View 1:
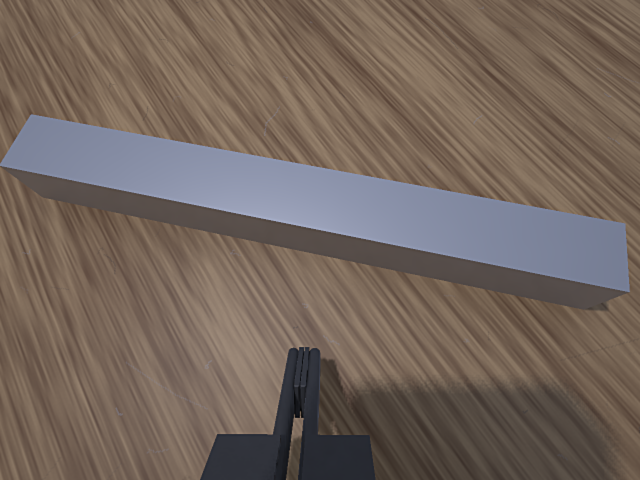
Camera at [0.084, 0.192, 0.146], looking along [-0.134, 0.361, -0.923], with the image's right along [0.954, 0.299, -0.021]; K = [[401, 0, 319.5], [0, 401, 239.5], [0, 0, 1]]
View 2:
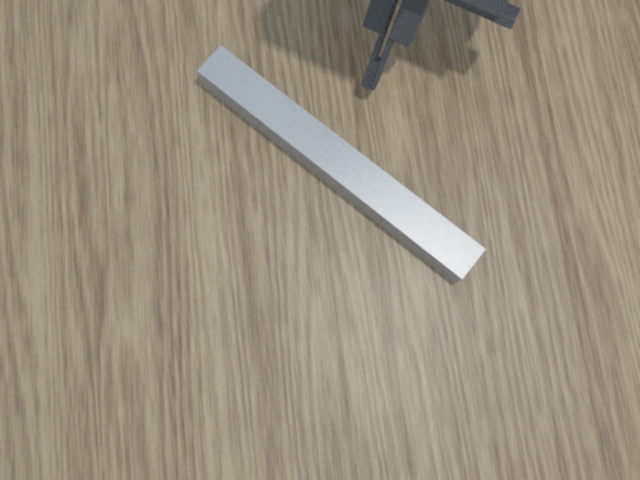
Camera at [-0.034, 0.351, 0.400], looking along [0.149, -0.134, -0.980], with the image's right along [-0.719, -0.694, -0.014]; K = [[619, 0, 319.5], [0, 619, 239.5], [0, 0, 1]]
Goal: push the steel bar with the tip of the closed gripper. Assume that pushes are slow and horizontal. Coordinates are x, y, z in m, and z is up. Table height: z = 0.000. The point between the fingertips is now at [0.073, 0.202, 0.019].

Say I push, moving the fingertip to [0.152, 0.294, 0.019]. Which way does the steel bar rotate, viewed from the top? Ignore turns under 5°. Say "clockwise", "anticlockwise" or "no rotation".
anticlockwise

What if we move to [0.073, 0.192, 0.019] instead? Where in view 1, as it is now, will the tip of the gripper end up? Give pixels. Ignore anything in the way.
[295, 391]
